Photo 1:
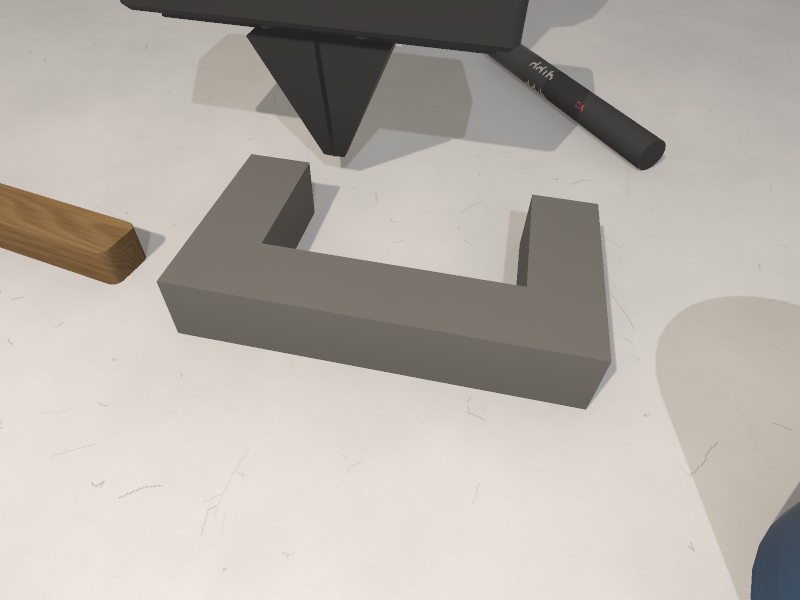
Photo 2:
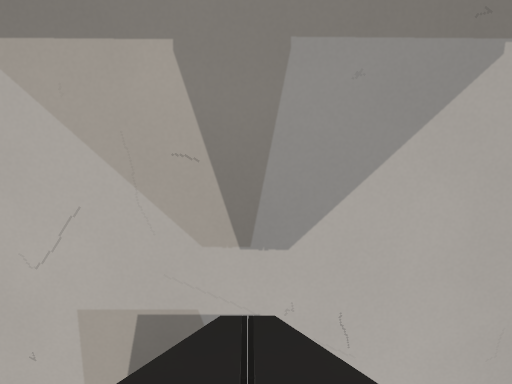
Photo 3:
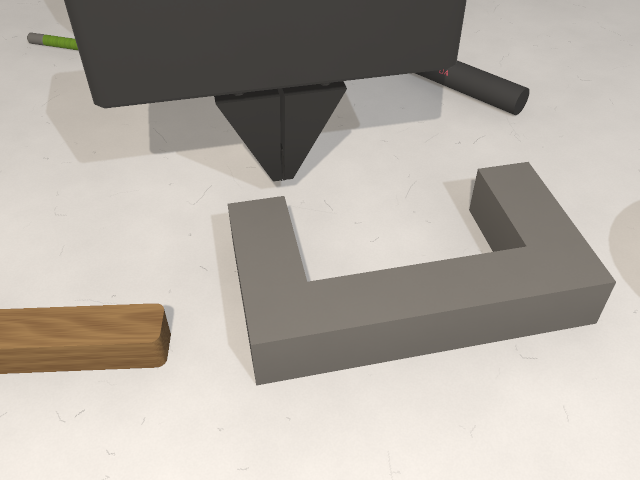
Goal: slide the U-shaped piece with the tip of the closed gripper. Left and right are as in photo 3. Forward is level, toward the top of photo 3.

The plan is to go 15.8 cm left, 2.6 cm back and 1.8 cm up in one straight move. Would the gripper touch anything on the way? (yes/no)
no
